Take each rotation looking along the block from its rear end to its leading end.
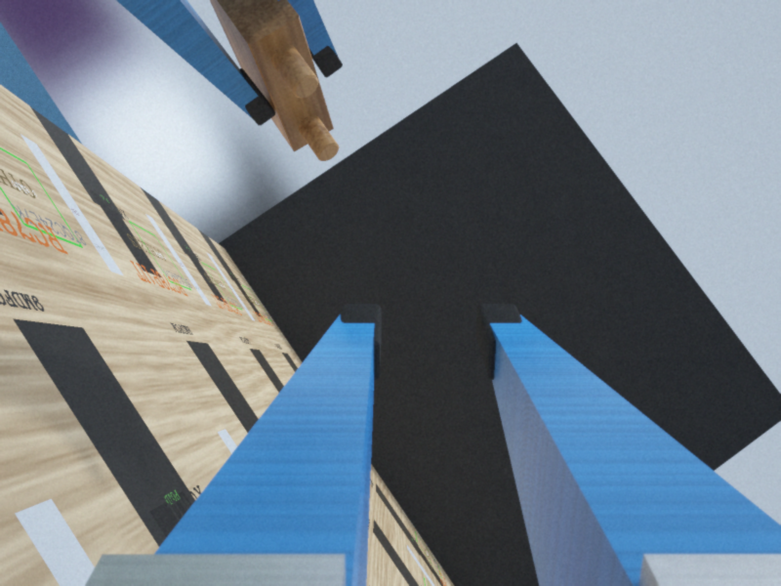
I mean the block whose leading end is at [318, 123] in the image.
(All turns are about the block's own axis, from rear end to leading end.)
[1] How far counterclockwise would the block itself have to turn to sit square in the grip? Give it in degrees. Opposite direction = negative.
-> -11
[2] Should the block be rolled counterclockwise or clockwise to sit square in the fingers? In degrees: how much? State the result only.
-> 11° clockwise
